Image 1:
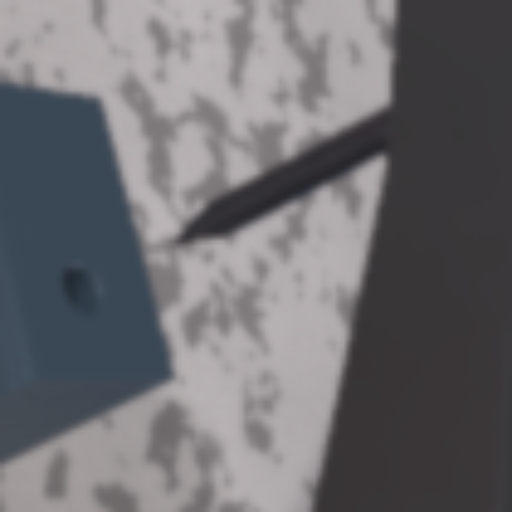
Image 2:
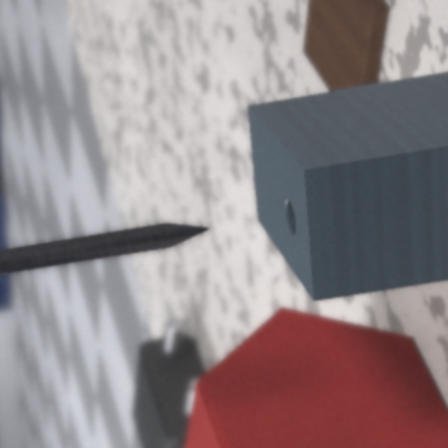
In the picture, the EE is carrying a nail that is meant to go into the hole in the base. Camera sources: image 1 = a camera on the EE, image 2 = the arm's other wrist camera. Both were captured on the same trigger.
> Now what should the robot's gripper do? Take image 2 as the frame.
It's lined up and straight, so guide it straight in.
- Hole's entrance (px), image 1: [82, 289]
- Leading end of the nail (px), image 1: [174, 243]
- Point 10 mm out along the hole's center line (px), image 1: [174, 239]
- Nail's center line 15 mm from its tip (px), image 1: [320, 164]
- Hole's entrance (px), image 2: [290, 216]
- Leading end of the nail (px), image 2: [209, 228]
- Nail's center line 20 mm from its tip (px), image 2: [42, 255]
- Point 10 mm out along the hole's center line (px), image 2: [206, 230]
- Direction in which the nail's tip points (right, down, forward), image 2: [0.98, -0.16, -0.06]
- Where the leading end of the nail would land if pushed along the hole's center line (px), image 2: [290, 215]
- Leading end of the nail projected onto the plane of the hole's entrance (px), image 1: [85, 290]

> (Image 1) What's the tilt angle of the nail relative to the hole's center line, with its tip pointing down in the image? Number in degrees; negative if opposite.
0
